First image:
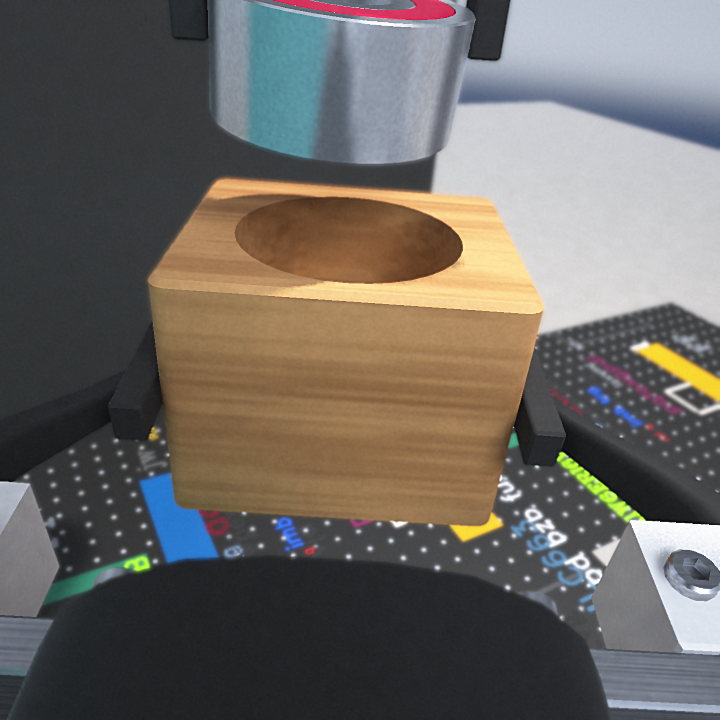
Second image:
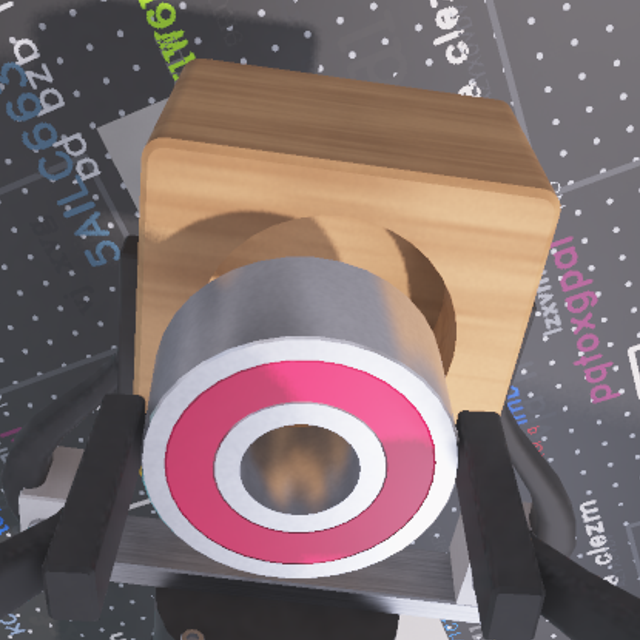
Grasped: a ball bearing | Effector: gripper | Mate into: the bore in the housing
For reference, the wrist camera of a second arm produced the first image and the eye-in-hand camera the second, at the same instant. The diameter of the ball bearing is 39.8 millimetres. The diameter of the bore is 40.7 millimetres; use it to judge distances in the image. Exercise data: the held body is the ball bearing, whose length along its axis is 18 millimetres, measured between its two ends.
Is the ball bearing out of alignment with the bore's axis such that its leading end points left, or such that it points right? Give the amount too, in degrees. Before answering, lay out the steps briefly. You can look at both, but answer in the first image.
Leading end at (332, 118)
10 mm back along its center line: (338, 53)
If it were straight, that would be at (335, 52)
The difference has a component of 3.3 px right
At about 6.35 px/mm, that's 3.3 / 6.35 = 0.5 mm
Its rear end leans asin(0.5 / 10) = 3° that way, so its leading end points left
Final answer: 3° left
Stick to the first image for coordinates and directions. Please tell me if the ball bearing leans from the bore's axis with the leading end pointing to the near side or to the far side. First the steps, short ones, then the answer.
Leading end at (332, 118)
10 mm back along its center line: (338, 53)
If it were straight, that would be at (335, 52)
The difference has a component of 0.7 px to the near side
At about 0.84 px/mm, that's 0.7 / 0.84 = 0.8 mm
Its rear end leans asin(0.8 / 10) = 5° that way, so its leading end points to the far side
Final answer: Far side
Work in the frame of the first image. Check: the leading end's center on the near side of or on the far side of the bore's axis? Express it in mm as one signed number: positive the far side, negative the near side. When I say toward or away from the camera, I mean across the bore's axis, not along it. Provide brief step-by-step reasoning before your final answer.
The first image: leading end at (332, 118), bore at (349, 233)
The second image: leading end at (297, 384), bore at (325, 340)
Let g be the gap along the axis, d the offset away from the first image's camera, and s the offset to the right in the first image
s ≈ -4.1 mm
In the first image it looks 18.6 mm out along the axis: 0.93 g + 0.36 d + 0.01 s = 18.6
In the second image it looks 6.2 mm out along the axis: 0.47 g - 0.87 d + 0.1 s = 6.2
Solving: g = 19.0 mm, d = 2.7 mm
Final answer: 2.7
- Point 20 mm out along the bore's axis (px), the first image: (357, 117)
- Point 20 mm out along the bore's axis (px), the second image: (325, 408)
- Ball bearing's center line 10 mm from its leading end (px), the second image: (299, 430)
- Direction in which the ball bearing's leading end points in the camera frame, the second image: [-0.01, -0.66, 0.75]
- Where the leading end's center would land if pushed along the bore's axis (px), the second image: (301, 321)
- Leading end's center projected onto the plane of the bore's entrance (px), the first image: (327, 226)
